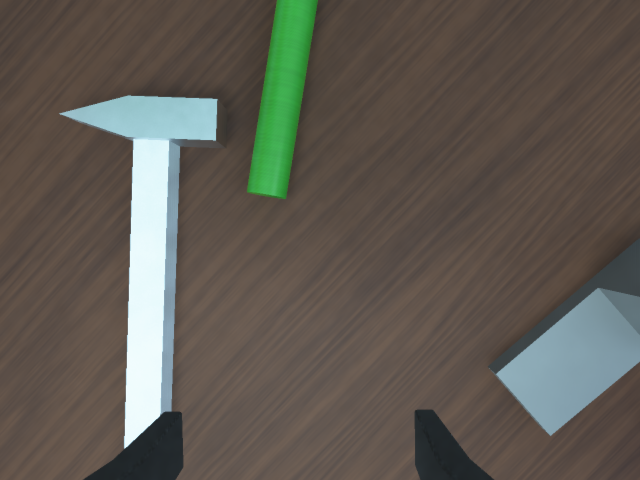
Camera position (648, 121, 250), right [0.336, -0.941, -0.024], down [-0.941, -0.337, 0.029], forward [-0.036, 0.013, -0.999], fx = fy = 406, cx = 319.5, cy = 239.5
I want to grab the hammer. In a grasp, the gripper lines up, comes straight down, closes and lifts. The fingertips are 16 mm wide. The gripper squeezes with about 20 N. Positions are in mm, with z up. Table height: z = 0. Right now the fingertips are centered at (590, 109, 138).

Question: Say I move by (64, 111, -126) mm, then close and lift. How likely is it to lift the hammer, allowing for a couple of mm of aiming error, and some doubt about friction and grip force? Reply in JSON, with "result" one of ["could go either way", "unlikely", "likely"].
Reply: {"result": "likely"}

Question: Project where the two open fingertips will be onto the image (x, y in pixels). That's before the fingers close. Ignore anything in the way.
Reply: (119, 163) and (229, 160)

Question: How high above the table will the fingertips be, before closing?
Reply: 13 mm

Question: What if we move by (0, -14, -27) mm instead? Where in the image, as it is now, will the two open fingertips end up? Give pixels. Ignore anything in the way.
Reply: (247, 413) and (436, 412)

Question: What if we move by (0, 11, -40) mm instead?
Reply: (193, 375) and (364, 373)

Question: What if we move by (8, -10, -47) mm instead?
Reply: (256, 367) and (420, 365)

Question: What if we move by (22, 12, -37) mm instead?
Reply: (207, 320) and (383, 318)

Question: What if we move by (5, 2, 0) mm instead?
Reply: (181, 421) and (413, 419)

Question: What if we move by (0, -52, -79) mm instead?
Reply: (344, 391) and (482, 390)

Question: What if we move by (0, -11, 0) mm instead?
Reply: (218, 454) and (451, 453)
